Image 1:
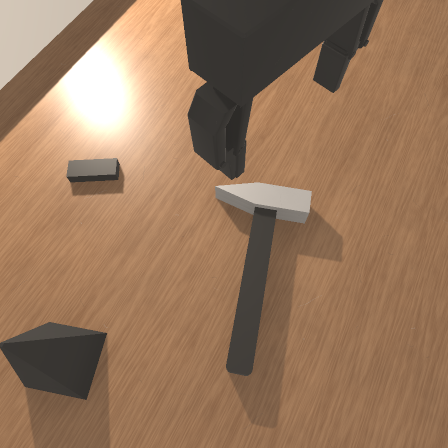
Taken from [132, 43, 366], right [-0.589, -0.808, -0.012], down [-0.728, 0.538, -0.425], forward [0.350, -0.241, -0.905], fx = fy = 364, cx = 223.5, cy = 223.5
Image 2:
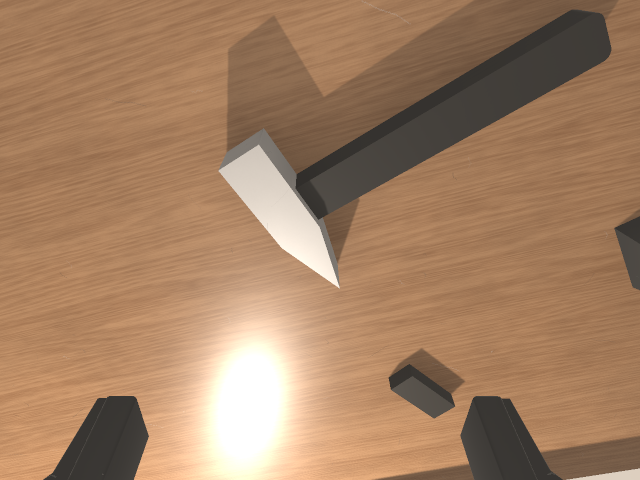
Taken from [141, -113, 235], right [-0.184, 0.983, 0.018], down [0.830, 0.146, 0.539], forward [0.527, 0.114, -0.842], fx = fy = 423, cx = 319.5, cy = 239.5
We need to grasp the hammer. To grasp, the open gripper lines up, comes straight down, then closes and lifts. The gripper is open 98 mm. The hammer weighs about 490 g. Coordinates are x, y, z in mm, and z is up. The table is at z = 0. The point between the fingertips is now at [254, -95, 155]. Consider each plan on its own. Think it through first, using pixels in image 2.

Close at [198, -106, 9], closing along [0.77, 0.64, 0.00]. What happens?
Open fingertips: [252, 6] and [348, 175]
Their height above the table: 9 mm
Way in: a finger hits the hammer at [335, 191].
Answer: A finger hits the hammer on the way in.

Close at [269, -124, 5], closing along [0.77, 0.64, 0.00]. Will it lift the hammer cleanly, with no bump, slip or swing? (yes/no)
Open fingertips: [209, 141] and [299, 264]
Their height above the table: 5 mm
Way in: clear.
The fingers overlap it by 22 mm from their tips.
They meet a corner or a slope.
That's too steep for friction to hold.
Answer: no

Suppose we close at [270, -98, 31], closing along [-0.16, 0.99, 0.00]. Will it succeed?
Open fingertips: [211, 237] and [383, 238]
Their height above the table: 31 mm
Way in: clear.
Between the pads: nothing. They close 5 mm short of it.
Answer: No.

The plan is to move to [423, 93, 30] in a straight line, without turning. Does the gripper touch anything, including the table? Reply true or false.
Path of the gripper's tip: [306, 416] to [500, 429]
Height above the table: 155 mm to 30 mm
Nothing is in the way.
Answer: false
